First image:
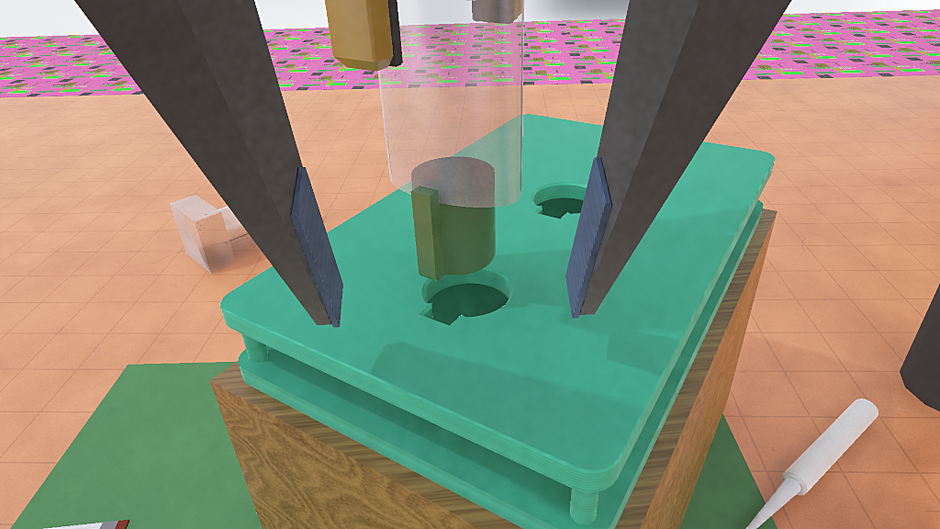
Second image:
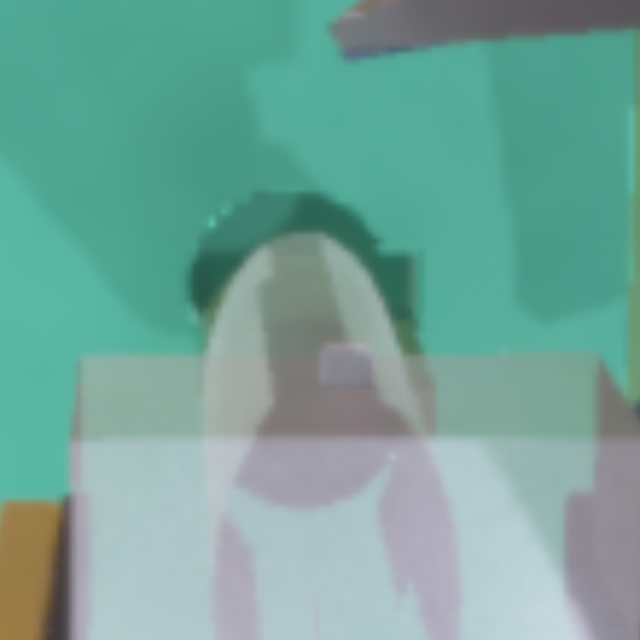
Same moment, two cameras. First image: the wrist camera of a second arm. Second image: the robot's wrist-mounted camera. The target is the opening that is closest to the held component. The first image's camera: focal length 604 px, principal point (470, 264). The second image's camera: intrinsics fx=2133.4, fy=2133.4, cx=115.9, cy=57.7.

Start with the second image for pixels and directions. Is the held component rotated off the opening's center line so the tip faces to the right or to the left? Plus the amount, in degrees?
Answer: 0 degrees

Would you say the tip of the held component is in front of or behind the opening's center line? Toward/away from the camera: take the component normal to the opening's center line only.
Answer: behind

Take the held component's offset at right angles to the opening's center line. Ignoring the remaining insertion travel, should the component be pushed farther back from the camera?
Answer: No.
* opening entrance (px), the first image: (467, 289)
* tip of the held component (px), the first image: (457, 255)
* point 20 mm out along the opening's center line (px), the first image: (464, 217)
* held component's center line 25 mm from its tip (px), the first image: (452, 158)
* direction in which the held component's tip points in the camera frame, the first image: [0.03, 0.85, 0.53]
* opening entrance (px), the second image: (288, 289)
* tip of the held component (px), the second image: (290, 340)
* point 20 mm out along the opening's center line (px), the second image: (301, 349)
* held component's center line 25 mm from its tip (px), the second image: (305, 427)
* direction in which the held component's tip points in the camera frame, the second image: [0.02, -0.19, 0.98]
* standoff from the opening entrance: 8.8 mm
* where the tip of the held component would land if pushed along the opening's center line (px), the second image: (285, 314)
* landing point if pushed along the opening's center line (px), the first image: (458, 285)
